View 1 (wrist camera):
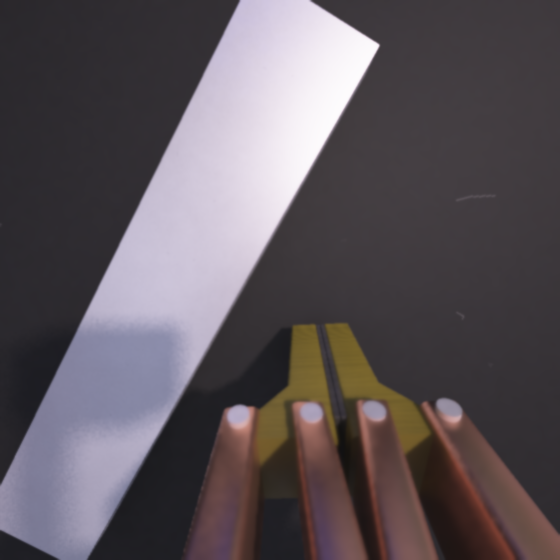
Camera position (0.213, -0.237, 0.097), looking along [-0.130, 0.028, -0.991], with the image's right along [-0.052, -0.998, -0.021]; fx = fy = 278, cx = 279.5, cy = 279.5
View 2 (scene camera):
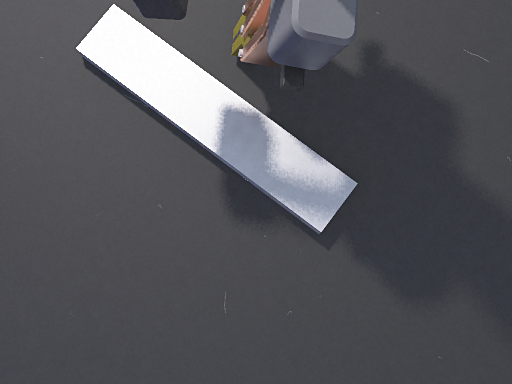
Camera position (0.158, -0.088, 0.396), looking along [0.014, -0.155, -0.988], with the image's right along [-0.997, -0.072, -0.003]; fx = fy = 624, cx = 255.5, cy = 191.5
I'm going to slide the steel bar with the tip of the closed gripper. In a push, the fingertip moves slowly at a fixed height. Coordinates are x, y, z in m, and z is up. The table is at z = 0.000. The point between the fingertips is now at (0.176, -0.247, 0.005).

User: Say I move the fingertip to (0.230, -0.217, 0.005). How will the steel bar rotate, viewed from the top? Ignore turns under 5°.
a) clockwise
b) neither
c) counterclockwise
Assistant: c

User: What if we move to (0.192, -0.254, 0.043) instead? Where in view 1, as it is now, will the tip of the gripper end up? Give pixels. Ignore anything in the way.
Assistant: (378, 344)

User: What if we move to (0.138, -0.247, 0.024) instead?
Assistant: (331, 496)
